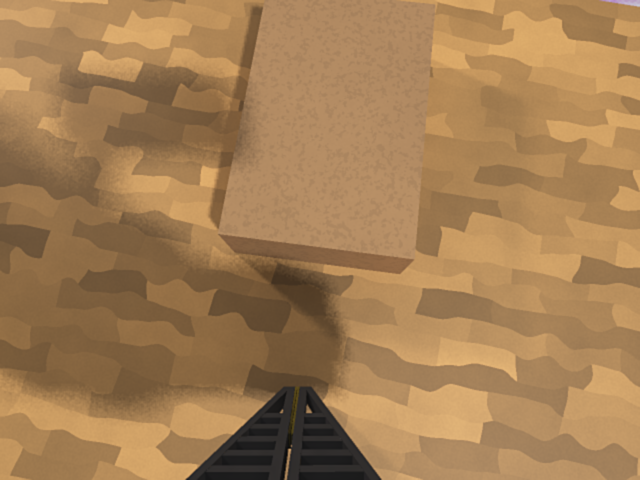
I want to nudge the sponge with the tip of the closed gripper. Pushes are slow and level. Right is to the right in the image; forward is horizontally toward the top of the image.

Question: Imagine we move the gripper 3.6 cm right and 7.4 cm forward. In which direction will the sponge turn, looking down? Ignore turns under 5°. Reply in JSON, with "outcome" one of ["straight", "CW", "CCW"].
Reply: {"outcome": "CCW"}

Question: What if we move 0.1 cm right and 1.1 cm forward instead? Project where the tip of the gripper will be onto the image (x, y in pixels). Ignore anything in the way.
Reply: (299, 362)

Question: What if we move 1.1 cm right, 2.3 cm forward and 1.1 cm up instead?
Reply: (327, 331)

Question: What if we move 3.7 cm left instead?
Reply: (201, 393)
